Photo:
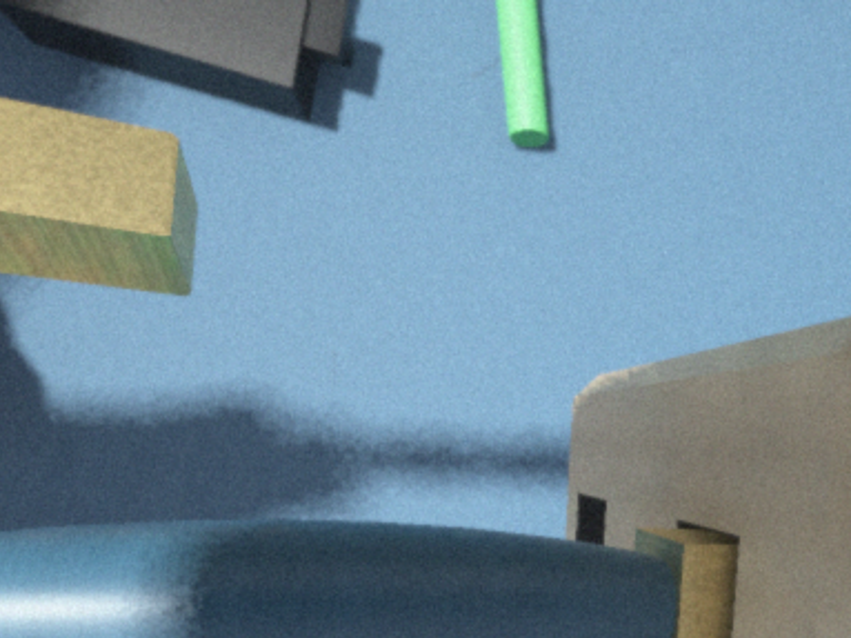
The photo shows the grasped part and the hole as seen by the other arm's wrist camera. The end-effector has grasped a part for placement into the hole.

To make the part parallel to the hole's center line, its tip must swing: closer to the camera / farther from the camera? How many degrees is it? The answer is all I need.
0°
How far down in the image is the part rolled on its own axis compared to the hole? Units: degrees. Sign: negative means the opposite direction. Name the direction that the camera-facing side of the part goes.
-20
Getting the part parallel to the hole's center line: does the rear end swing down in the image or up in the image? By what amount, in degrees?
0°
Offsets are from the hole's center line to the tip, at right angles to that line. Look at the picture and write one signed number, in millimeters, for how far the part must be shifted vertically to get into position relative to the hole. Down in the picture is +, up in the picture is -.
+22.6 mm
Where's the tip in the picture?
x=185, y=219
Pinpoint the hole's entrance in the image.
x=588, y=545
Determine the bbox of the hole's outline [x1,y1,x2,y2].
[573, 495, 605, 601]
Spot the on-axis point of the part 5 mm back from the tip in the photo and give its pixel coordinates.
x=97, y=205
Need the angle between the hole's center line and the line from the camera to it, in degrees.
73
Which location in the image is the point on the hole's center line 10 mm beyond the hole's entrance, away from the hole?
x=474, y=543
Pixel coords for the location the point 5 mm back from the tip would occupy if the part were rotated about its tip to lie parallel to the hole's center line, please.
x=97, y=205
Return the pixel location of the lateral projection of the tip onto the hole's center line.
x=183, y=539
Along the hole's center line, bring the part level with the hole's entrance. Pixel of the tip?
x=601, y=288
